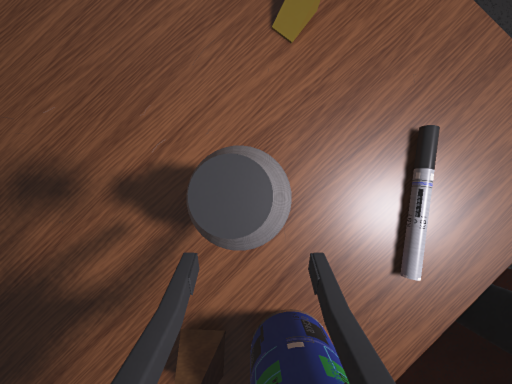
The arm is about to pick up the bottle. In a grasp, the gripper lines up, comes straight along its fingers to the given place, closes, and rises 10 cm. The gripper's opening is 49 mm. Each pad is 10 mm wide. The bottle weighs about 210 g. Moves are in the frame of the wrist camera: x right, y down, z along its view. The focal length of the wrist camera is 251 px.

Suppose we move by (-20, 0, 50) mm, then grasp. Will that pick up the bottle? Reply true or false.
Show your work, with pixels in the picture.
Open fingertips: (184, 238) and (260, 239)
Their height above the table: 77 mm
Way in: a finger hits the bottle at (261, 236).
Answer: false

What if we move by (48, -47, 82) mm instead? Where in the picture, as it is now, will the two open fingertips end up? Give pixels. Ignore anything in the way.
(285, 170) and (348, 170)

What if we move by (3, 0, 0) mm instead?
(205, 260) and (315, 261)
